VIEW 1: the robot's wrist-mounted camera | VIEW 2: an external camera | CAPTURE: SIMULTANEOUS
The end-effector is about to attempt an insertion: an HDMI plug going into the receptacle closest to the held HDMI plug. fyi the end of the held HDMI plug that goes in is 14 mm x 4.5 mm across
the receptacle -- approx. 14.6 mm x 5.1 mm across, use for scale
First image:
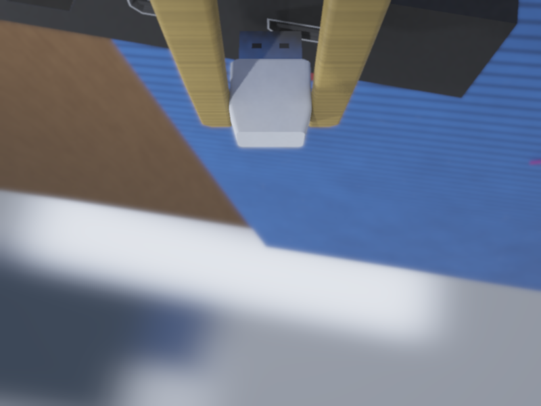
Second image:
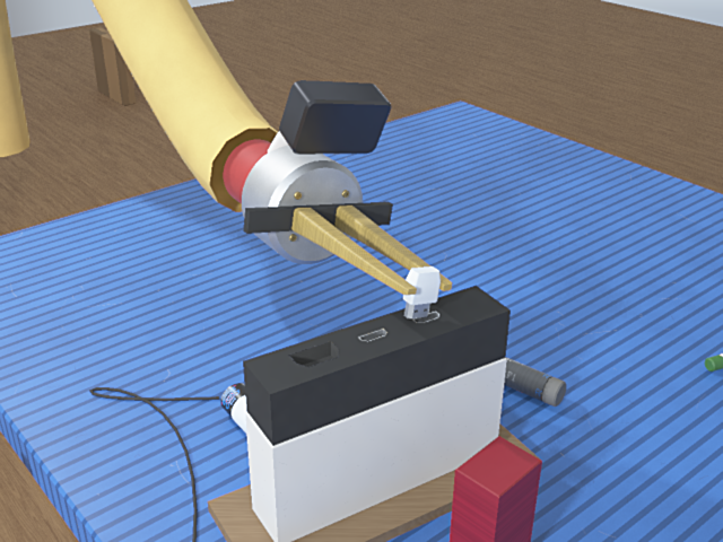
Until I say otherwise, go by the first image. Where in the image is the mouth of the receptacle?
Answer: (299, 31)
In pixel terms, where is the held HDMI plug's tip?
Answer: (270, 36)
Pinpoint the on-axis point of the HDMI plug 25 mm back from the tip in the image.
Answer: (270, 133)
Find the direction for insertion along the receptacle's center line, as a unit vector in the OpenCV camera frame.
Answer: [0.19, -0.94, 0.28]
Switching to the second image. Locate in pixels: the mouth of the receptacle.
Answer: (427, 317)
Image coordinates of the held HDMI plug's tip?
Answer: (417, 316)
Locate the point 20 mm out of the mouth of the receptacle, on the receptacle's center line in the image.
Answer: (428, 285)
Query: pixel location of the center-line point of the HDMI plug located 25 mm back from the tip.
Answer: (424, 272)
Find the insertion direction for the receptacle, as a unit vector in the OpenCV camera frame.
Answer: [-0.01, 0.87, 0.50]
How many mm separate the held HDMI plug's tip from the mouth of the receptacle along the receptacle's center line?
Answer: 3 mm
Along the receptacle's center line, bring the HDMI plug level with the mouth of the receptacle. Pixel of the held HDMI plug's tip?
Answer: (416, 320)
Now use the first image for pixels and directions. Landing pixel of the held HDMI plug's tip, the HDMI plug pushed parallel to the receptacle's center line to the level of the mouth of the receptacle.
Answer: (272, 26)
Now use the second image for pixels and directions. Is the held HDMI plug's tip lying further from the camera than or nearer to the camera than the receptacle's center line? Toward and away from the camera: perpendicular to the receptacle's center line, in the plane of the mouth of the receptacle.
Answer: nearer
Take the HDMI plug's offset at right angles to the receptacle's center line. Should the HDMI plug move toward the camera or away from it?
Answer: away
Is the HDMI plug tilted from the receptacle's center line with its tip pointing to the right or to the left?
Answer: left
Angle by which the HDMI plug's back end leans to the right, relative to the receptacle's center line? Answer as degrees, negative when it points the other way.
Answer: 7
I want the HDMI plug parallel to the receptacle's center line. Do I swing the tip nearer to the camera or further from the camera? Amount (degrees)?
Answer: further, 10°
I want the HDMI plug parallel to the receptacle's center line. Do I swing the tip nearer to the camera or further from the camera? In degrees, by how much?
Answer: further, 10°
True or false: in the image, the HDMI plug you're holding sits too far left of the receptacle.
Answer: True
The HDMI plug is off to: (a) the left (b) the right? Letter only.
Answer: a
